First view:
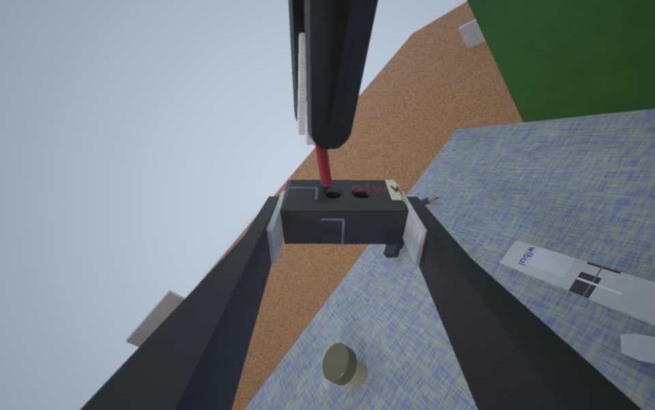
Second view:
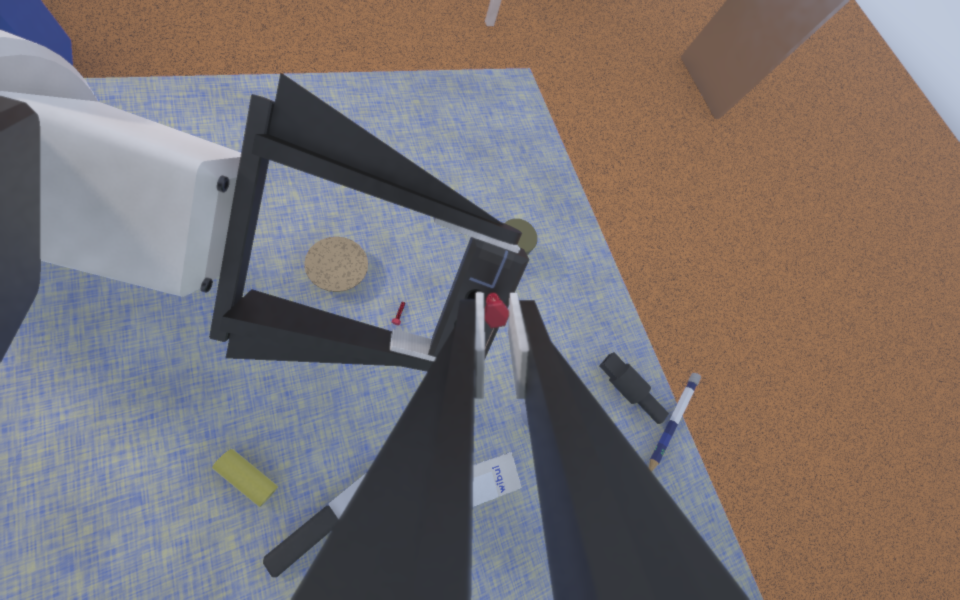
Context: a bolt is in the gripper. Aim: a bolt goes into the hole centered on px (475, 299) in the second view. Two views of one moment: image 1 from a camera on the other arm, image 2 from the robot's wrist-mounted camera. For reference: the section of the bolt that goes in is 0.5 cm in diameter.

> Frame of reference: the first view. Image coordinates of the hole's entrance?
(333, 193)
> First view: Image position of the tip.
(326, 183)
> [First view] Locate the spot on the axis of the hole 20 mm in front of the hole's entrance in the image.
(333, 148)
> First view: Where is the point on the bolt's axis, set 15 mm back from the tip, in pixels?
(322, 152)
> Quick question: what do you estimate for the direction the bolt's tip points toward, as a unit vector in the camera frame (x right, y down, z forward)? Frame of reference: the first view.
[0.12, 0.79, 0.61]
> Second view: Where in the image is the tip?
(492, 299)
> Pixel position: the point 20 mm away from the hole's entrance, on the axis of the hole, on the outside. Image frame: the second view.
(475, 319)
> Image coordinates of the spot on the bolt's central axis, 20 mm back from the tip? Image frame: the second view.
(495, 312)
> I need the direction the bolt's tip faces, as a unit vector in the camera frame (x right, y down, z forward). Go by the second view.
[-0.02, -0.22, 0.98]
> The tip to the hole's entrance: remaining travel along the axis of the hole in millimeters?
1.2 mm
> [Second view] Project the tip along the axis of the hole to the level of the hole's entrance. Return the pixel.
(492, 298)
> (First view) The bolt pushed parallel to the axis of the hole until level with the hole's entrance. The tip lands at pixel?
(326, 185)
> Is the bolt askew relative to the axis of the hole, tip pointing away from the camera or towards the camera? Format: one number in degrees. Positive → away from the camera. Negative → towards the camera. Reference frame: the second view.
7
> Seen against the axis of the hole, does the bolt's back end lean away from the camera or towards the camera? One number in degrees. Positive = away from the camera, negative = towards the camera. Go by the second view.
-7
